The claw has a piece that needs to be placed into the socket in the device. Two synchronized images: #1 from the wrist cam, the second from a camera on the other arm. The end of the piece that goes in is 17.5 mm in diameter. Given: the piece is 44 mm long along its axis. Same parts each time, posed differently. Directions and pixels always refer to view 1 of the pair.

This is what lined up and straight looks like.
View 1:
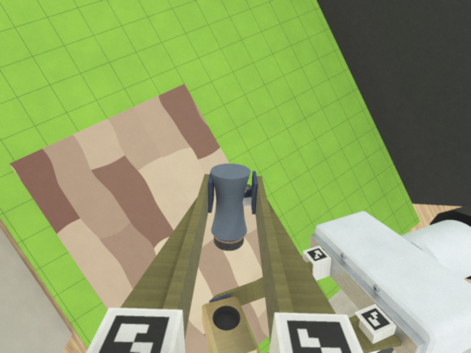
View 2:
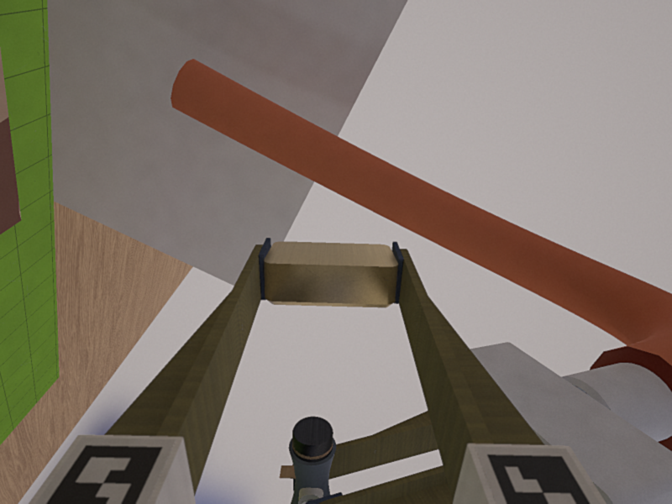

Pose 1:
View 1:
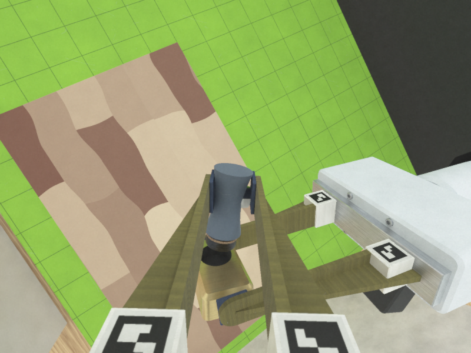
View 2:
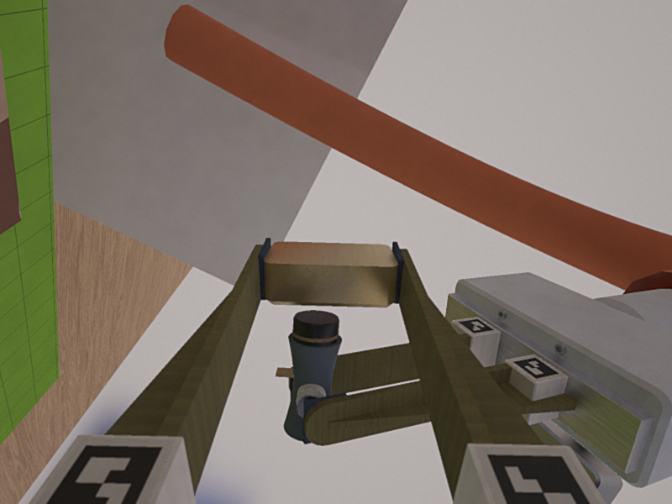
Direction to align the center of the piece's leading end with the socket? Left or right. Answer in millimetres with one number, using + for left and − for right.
3
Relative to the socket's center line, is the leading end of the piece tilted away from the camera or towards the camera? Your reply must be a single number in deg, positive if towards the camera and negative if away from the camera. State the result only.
5
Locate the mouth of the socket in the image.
(215, 254)
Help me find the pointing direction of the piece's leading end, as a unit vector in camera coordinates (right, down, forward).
[-0.17, 0.93, 0.33]

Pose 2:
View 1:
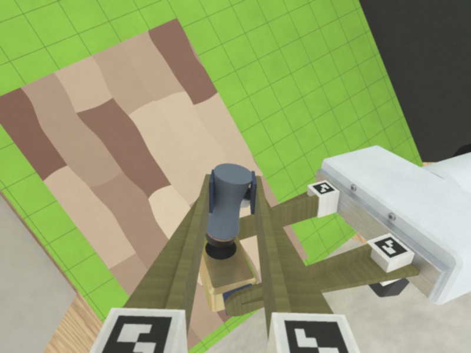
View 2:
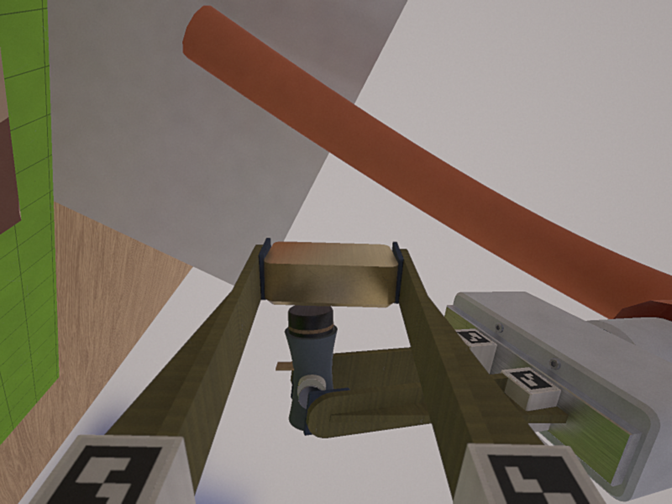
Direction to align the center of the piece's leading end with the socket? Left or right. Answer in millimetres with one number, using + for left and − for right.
-1
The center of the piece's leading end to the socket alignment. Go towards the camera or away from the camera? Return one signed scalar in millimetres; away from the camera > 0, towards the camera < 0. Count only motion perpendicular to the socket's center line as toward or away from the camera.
-2
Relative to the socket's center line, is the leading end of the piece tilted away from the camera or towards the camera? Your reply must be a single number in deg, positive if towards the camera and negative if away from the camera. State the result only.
-1
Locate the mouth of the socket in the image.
(220, 247)
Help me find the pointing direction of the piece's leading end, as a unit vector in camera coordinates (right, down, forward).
[-0.19, 0.85, 0.49]

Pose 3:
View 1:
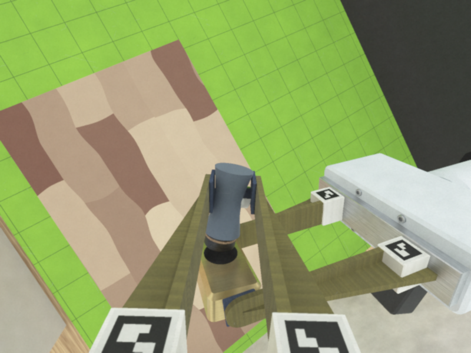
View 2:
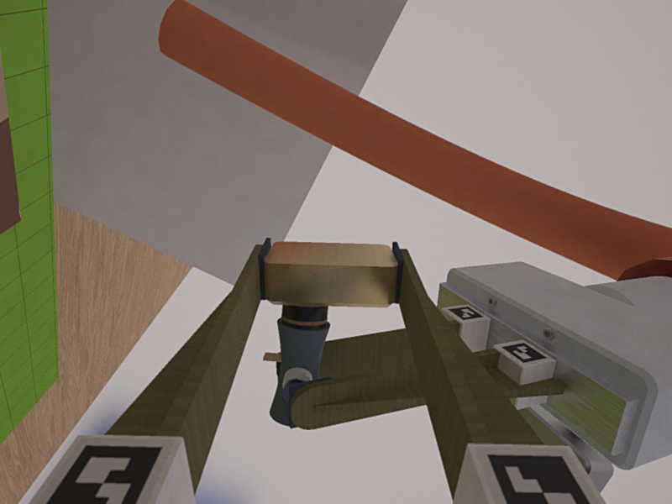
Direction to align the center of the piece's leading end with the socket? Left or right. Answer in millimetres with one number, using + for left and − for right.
-1
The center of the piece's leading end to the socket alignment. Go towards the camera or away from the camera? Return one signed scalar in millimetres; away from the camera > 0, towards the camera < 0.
-3
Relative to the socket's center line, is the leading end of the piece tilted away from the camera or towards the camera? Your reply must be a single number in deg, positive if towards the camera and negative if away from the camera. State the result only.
7
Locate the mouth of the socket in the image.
(220, 252)
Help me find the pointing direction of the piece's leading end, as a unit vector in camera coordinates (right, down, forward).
[-0.19, 0.94, 0.28]
